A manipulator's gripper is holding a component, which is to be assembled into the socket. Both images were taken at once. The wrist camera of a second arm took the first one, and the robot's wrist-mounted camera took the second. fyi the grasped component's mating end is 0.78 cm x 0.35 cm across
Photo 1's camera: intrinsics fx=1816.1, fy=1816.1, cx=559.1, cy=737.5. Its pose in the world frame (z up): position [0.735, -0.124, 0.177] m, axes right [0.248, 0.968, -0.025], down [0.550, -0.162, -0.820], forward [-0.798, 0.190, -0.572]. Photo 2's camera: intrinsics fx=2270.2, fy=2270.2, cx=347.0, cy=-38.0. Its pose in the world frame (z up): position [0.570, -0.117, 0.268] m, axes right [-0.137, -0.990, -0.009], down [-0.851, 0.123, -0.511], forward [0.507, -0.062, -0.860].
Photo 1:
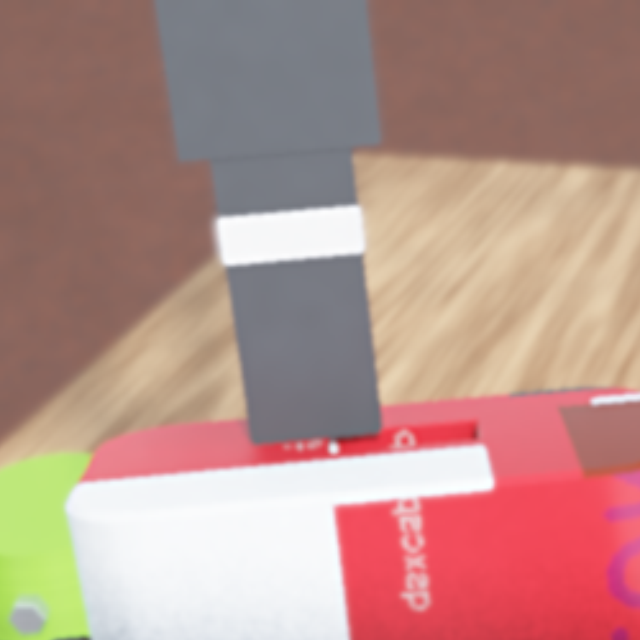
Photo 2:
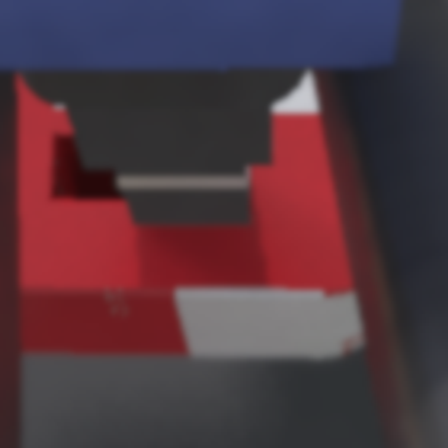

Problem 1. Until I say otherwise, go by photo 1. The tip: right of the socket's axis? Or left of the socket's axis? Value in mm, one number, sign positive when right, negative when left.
-4.9
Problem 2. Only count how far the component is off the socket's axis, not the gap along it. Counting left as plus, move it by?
-4.9 mm
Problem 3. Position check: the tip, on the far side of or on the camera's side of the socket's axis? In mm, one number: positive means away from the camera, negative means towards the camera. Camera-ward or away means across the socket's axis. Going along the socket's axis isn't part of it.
2.4
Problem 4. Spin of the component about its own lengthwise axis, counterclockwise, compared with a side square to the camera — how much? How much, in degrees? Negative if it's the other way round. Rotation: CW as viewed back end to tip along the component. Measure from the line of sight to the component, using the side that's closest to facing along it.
-2
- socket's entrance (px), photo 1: [402, 435]
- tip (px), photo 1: [318, 432]
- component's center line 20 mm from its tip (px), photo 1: [272, 77]
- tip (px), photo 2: [192, 200]
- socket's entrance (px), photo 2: [118, 167]
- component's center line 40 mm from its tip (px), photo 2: [154, 7]
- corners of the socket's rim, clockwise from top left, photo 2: [54, 134], [186, 136], [183, 201], [50, 199]
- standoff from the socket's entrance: 0.1 mm
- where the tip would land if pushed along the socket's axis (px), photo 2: [192, 201]
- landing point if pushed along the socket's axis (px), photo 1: [318, 434]
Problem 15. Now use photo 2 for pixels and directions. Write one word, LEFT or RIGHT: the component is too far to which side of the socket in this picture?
RIGHT
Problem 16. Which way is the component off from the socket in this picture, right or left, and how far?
Right, 5.0 mm
